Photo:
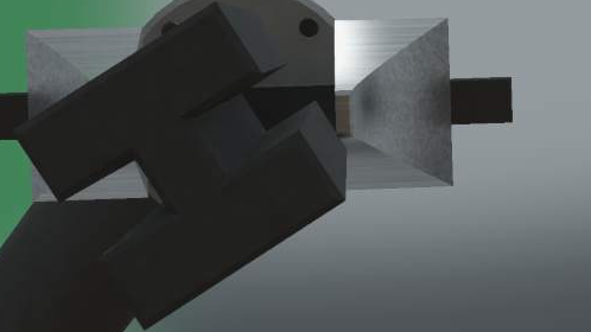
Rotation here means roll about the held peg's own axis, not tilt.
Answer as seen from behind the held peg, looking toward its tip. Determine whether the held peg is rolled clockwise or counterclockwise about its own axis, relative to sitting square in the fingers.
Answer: clockwise
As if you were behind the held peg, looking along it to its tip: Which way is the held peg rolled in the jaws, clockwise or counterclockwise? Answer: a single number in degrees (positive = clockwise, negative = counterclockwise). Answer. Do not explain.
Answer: 31
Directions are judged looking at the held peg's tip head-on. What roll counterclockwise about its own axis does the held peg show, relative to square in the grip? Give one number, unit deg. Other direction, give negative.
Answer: 31
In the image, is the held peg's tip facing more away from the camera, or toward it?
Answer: toward
